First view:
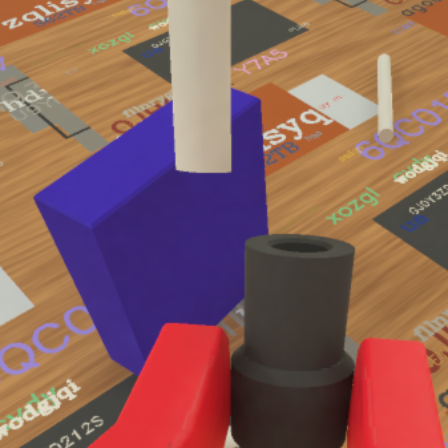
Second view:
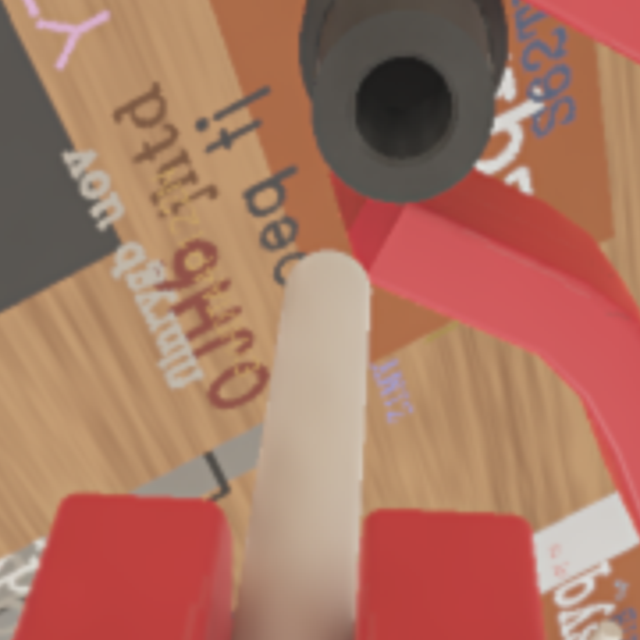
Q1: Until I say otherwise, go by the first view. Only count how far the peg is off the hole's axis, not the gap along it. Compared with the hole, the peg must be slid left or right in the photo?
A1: Right

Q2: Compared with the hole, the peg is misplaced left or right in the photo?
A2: Left

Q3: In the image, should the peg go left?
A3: No

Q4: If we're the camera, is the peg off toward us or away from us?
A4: away from us
